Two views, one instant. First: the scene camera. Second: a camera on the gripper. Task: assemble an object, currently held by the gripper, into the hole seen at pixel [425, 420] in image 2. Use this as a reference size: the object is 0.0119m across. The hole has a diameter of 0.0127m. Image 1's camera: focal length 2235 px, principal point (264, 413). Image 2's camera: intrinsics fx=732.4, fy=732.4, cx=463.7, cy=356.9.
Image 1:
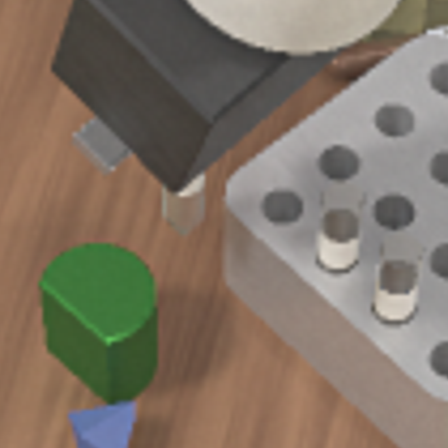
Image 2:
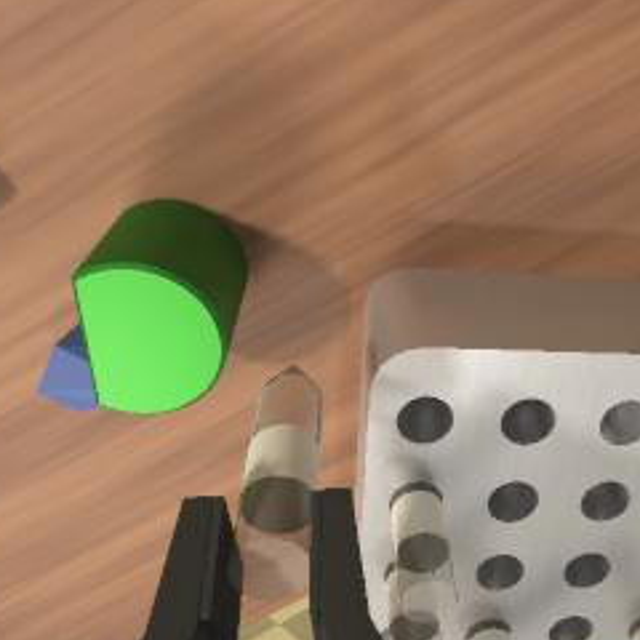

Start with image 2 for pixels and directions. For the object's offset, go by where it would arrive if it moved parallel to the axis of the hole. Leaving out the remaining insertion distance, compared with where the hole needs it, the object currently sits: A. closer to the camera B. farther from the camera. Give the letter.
A
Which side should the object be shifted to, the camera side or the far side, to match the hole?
The far side, 14.6 mm.
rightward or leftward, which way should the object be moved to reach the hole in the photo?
rightward
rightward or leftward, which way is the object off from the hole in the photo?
leftward
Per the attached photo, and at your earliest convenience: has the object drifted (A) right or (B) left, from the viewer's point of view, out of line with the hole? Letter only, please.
B
